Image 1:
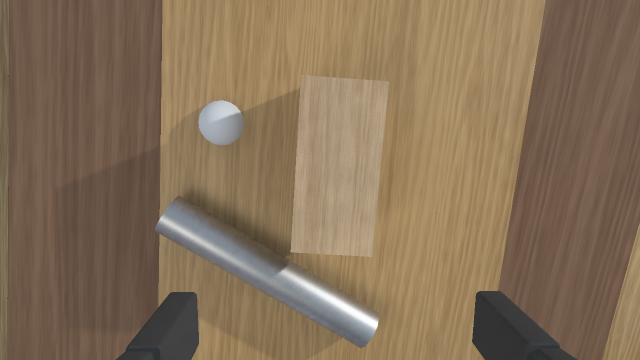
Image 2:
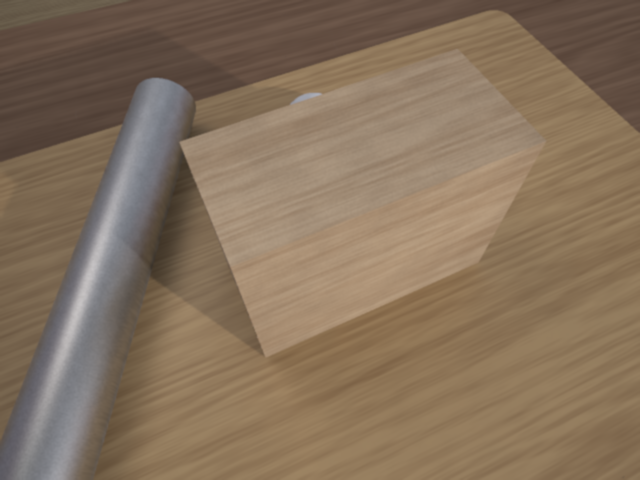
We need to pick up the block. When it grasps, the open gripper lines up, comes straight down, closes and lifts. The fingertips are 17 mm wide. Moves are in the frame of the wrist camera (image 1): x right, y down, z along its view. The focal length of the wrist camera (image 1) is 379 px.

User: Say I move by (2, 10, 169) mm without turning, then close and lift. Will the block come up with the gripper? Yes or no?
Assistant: No

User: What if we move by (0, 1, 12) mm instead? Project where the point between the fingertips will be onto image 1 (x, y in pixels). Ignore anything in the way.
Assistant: (335, 310)

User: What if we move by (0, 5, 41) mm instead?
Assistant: (333, 296)

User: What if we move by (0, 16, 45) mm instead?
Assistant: (333, 318)
